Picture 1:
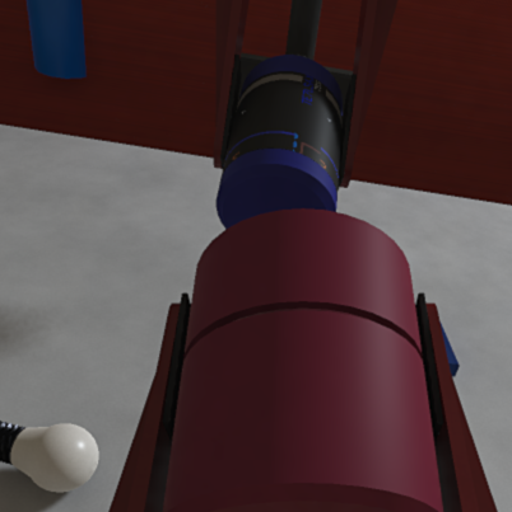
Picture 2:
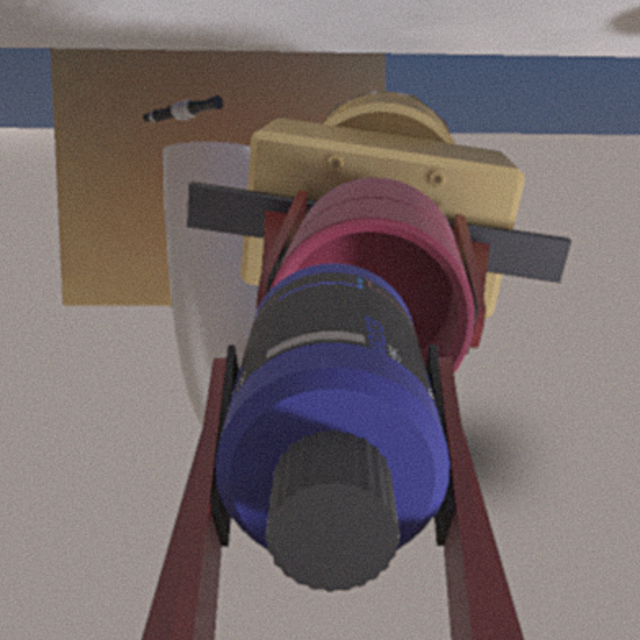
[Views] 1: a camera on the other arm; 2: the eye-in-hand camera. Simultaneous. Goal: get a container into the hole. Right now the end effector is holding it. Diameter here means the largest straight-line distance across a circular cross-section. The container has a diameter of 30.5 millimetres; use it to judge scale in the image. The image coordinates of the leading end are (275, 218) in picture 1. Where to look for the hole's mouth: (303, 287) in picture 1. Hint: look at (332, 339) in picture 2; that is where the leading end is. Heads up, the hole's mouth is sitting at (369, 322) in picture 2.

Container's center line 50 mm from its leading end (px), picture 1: (292, 100)
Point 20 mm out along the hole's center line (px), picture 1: (303, 222)
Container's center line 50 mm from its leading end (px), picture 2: (332, 482)
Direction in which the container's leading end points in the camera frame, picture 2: [-0.01, -0.43, 0.90]
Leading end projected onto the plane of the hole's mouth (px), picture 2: (341, 296)
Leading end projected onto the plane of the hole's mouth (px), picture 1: (272, 301)

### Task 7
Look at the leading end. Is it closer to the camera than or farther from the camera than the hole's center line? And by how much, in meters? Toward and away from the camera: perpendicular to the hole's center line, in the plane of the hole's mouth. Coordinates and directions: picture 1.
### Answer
Farther, 0.0051 m

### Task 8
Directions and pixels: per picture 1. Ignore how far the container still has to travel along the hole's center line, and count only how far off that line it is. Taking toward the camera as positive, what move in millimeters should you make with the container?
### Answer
5.1 mm

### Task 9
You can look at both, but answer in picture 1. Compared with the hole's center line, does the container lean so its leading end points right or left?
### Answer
Left

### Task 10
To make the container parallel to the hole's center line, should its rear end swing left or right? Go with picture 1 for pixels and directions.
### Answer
Left

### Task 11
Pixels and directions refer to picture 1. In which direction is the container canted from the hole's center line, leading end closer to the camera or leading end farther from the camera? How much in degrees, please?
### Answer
0°

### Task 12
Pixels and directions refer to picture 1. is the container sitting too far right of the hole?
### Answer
no

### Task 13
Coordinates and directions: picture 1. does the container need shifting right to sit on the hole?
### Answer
yes
